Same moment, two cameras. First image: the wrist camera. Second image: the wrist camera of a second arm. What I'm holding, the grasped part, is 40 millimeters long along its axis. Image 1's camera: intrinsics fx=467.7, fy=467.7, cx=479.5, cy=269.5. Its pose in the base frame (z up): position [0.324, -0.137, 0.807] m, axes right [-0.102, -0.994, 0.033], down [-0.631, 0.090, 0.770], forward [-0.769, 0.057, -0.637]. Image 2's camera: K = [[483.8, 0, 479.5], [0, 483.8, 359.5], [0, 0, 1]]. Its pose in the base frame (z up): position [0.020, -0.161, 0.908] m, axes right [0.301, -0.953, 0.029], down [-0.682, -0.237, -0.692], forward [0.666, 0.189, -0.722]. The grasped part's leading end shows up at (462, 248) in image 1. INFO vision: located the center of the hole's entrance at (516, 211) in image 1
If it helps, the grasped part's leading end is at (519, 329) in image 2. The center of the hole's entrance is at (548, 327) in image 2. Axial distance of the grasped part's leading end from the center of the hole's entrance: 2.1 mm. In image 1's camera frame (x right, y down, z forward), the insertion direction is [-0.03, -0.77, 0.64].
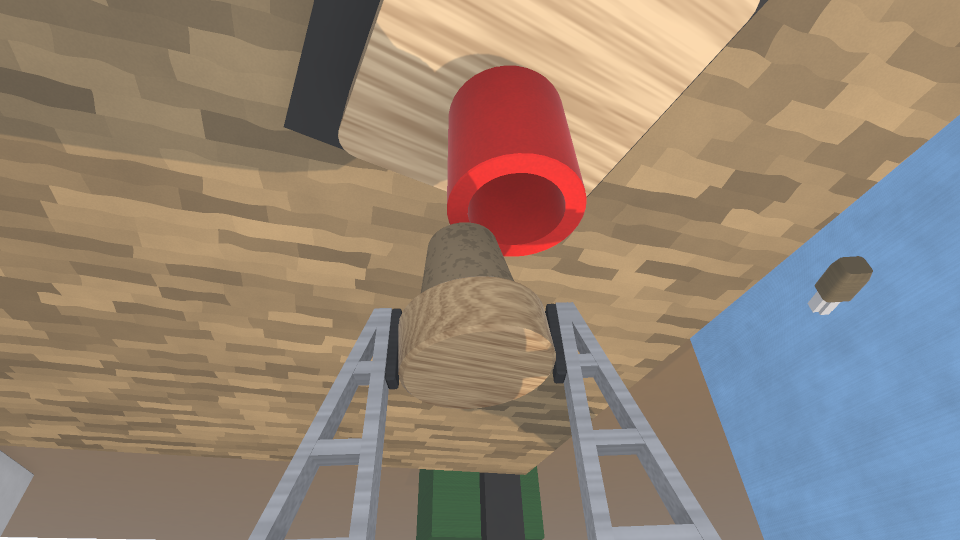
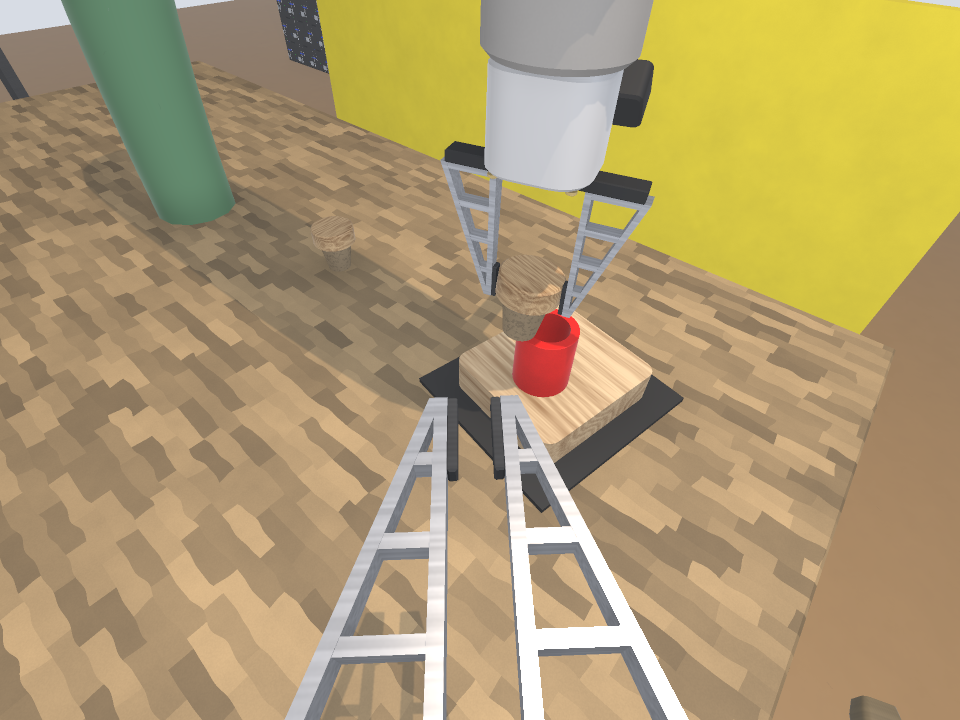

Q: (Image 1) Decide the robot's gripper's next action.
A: Tilt the grasped part's tail end 5° left and 2° away from the camera, pivoting on its leading end. Move the grasped part 15.4 mm right and 10.7 mm toward the camera. Then guide it straight in.
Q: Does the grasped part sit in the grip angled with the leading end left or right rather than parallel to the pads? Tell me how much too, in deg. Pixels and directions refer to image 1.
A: 5° left
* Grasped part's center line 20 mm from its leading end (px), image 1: (469, 303)
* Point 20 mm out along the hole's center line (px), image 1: (523, 269)
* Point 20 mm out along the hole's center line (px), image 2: (553, 301)
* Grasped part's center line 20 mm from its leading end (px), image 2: (525, 303)
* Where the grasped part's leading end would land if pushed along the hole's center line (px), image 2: (518, 332)
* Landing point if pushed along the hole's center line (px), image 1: (462, 242)
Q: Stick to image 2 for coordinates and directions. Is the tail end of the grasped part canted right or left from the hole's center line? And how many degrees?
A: 5° right
